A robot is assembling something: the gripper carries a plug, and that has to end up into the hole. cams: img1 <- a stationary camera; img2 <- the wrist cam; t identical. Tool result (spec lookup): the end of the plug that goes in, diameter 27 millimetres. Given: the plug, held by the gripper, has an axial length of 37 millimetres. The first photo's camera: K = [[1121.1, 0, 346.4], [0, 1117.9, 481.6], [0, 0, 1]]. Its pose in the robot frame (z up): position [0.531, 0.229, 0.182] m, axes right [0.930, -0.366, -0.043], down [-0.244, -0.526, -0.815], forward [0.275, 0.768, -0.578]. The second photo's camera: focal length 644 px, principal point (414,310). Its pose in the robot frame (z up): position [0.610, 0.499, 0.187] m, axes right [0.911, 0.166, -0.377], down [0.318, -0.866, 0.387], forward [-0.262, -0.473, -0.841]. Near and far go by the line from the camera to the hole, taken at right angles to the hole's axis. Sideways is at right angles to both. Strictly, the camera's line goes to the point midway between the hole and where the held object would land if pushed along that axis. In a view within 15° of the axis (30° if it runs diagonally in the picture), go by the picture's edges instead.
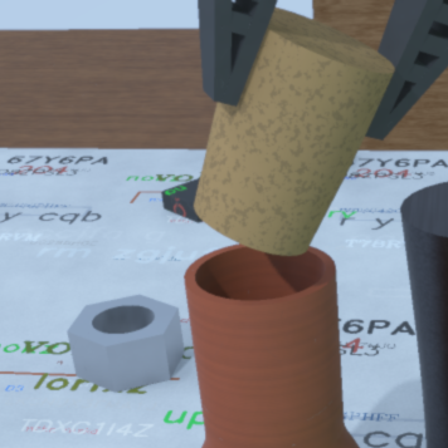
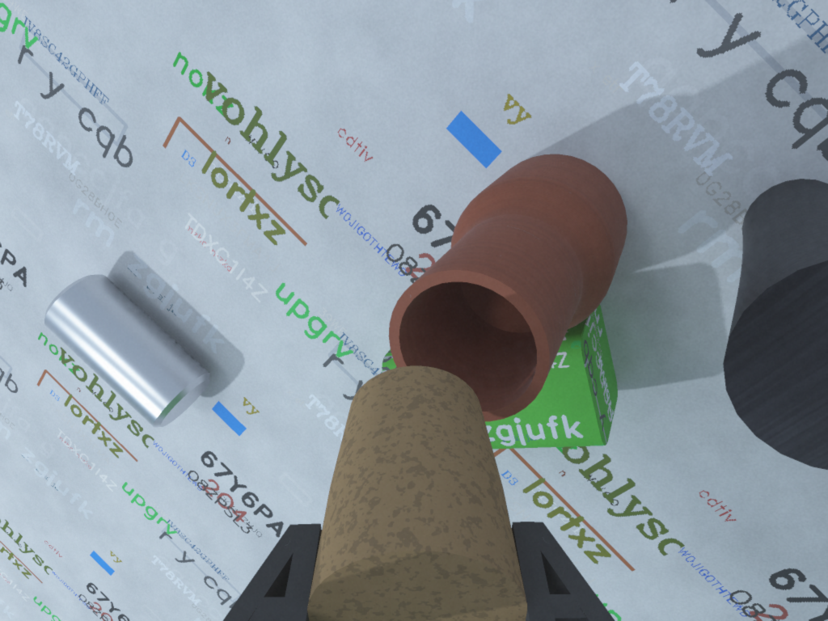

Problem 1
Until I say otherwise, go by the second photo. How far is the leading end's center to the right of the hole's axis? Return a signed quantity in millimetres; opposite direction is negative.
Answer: -0.3
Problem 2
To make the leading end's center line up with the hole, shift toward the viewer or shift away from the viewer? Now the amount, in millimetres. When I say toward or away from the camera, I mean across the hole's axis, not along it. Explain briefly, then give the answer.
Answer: The second photo: leading end at (415,416), hole at (465,349)
The first photo: leading end at (251,225), hole at (260,271)
Let g be the gap along the axis, d the offset away from the second photo's camera, and s the offset to the right in the second photo
s ≈ -0.3 mm
In the second photo it looks 14.9 mm out along the axis: 0.54 g + 0.84 d = 14.9
In the first photo it looks 8.9 mm out along the axis: 0.91 g - 0.41 d - 0.02 s = 8.9
Solving: g = 13.8 mm, d = 8.9 mm
Answer: Toward, 8.9 mm
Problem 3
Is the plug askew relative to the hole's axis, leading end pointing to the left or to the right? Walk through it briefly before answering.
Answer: Leading end at (415,416)
30 mm back along its center line: (416,568)
If it were straight, that would be at (334,530)
The difference has a component of 90.2 px to the right
At about 7.29 px/mm, that's 90.2 / 7.29 = 12.4 mm
Its back end leans asin(12.4 / 30) = 24° that way, so its leading end points to the left
Answer: Left
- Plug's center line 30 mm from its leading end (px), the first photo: (306,76)
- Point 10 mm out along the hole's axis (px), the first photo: (255,225)
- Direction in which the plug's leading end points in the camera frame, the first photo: [-0.37, 0.79, 0.49]
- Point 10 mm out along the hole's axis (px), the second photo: (447,374)
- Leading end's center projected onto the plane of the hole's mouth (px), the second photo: (441,379)
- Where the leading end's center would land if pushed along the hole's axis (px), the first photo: (258,290)
